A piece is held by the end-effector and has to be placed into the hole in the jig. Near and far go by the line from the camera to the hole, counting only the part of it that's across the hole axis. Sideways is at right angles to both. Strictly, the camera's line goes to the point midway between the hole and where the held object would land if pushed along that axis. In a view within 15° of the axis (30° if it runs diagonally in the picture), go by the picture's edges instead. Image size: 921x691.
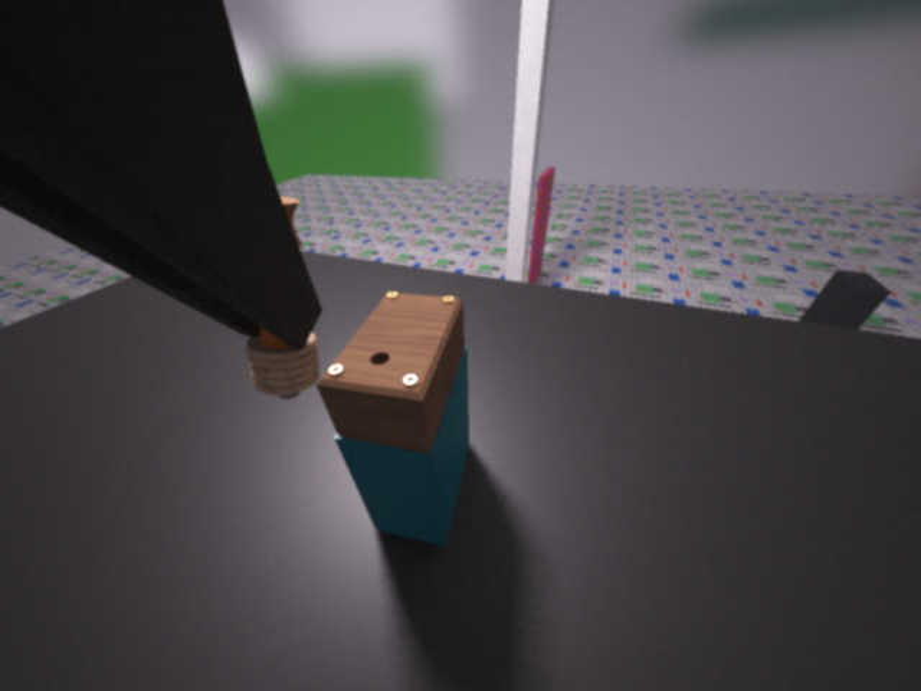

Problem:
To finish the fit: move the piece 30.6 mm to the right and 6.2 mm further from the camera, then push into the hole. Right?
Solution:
Not yet. Tilt the piece's upper end 14° to the left and 4° nearer to the camera, pivoting on its tip. Then make that move, and guide it straight in.
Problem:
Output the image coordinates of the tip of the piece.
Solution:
(289, 392)
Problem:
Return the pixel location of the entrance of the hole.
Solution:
(379, 358)
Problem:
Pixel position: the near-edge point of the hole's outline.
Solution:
(382, 363)
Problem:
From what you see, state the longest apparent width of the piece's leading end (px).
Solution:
25 px
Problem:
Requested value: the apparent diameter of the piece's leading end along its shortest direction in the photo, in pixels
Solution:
13 px
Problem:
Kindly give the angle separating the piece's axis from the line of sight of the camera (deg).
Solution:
54°
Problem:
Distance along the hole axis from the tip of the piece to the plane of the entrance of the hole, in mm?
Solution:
3.9 mm
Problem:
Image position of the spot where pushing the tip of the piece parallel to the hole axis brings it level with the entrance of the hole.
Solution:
(293, 401)
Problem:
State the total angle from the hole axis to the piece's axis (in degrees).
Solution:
14°
